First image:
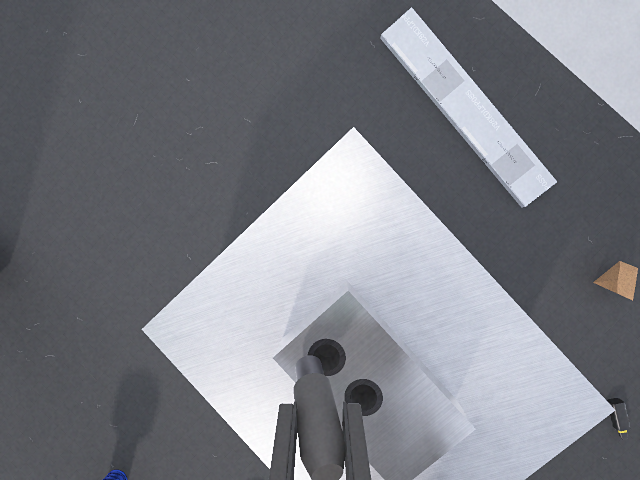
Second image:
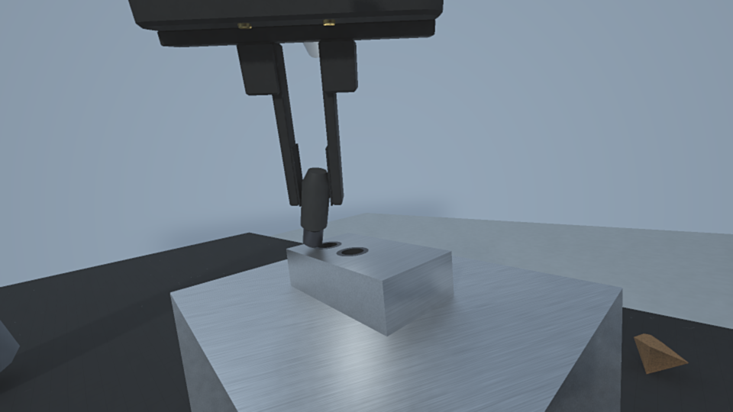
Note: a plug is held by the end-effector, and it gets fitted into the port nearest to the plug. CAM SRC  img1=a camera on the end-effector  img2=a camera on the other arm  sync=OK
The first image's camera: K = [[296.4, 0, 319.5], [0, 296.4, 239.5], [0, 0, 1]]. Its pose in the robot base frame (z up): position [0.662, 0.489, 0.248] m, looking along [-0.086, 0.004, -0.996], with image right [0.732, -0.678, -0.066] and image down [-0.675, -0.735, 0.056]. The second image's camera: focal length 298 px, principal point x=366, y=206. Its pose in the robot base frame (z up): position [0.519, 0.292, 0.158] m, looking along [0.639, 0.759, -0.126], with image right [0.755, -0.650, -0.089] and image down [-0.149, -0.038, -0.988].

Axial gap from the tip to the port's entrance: 2 mm

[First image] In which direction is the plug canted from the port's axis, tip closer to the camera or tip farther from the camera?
Closer

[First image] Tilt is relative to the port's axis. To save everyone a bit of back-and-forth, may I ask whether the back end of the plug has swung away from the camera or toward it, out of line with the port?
Away
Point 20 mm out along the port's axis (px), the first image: x=324, y=379
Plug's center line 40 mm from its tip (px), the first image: x=323, y=449
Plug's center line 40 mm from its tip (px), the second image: x=316, y=183

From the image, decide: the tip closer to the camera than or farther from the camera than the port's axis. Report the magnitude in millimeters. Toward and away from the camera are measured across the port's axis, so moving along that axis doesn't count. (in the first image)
Farther, 3 mm

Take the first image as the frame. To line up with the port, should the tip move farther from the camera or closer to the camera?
Closer
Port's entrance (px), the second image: x=327, y=245
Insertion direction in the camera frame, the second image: [0.09, 0.99, 0.13]
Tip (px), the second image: x=312, y=243
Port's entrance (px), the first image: x=326, y=357

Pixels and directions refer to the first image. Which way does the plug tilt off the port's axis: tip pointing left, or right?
Left

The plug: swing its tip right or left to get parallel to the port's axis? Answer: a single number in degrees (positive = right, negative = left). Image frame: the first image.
16

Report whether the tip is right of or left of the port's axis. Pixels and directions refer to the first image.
Left

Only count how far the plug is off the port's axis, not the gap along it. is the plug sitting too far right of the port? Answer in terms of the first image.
no
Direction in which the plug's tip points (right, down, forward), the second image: [-0.13, 0.89, 0.43]
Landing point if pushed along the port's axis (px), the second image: x=312, y=247
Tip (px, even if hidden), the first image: x=307, y=363
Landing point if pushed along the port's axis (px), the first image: x=308, y=361

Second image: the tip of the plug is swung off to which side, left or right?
left

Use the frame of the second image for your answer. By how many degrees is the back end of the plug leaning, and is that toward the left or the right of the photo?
9°, toward the right.
